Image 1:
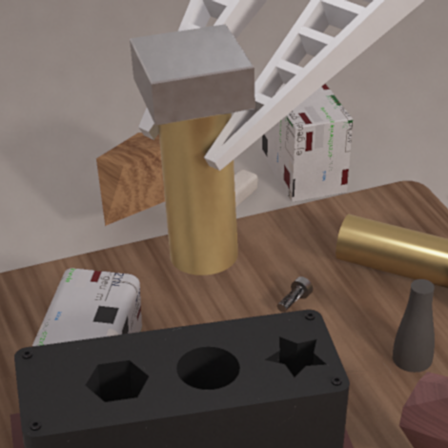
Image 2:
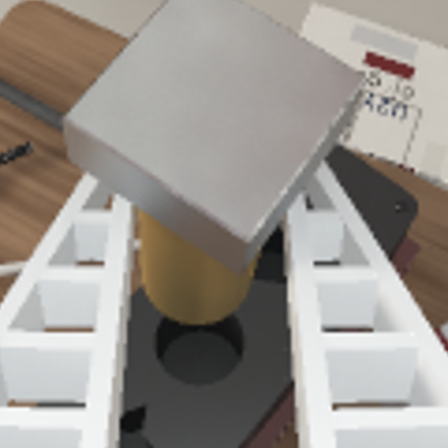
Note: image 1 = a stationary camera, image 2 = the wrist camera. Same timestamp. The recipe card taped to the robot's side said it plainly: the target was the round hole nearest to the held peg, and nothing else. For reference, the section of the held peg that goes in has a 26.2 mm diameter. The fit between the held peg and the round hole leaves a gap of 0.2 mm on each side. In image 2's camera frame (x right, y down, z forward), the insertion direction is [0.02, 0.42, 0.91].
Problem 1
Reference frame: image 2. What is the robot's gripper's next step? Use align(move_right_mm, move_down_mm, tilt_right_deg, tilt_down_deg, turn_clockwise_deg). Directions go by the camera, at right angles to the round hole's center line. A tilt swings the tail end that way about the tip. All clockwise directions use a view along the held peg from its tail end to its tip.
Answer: align(0.1, 2.3, -3, 1, 0)
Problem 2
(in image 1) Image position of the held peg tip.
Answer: (204, 254)
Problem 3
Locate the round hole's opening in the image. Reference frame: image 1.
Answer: (208, 367)
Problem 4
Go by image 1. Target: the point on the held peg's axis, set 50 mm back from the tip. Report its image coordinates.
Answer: (196, 142)
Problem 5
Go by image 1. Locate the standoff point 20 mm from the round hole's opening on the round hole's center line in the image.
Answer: (208, 331)
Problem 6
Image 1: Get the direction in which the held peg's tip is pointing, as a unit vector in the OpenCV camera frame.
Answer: [0.02, 0.79, 0.61]
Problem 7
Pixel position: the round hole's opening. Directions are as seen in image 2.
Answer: (199, 341)
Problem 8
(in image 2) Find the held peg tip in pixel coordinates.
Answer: (196, 271)
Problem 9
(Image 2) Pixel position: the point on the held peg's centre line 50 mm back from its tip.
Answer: (207, 187)
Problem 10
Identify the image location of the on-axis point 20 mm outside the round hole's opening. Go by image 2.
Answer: (198, 324)
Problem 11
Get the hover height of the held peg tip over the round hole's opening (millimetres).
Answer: 61.2 mm
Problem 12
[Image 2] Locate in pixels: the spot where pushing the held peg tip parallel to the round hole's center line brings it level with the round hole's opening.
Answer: (198, 334)
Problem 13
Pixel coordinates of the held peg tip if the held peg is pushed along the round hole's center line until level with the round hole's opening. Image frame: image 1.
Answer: (205, 371)
